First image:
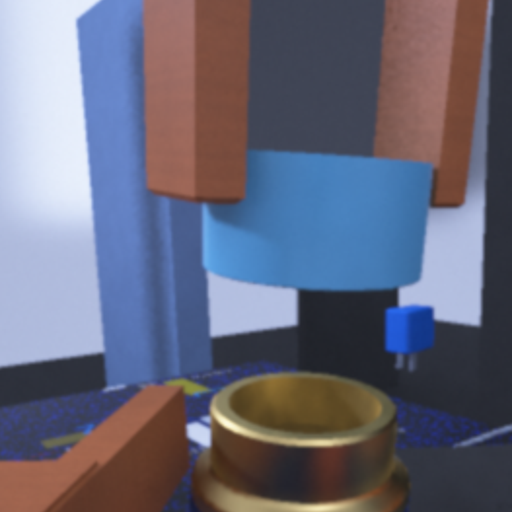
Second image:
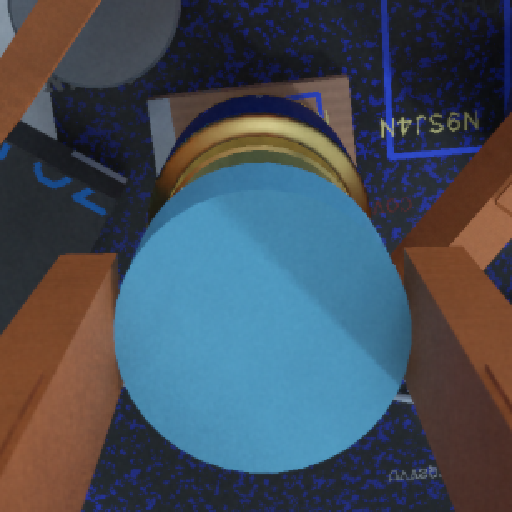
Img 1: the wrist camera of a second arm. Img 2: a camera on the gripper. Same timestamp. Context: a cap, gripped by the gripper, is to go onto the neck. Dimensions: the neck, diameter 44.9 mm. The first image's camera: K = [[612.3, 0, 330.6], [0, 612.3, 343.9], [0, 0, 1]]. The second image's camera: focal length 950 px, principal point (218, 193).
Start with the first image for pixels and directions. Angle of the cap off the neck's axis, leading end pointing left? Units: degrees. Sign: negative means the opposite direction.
0.0
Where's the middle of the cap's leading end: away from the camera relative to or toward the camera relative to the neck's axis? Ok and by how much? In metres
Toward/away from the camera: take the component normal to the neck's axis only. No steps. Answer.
0.000 m
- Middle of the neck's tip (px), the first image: (305, 401)
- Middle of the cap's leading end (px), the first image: (313, 269)
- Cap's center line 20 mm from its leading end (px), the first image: (318, 178)
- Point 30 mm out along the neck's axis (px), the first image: (312, 278)
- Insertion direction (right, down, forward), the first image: [-0.06, 0.96, 0.28]
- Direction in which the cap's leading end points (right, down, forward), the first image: [-0.06, 0.96, 0.28]
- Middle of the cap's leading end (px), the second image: (260, 289)
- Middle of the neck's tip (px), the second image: (259, 246)
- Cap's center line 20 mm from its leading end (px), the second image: (261, 326)
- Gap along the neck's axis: 0.032 m
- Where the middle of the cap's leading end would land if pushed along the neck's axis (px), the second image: (259, 245)
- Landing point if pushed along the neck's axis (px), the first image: (306, 402)
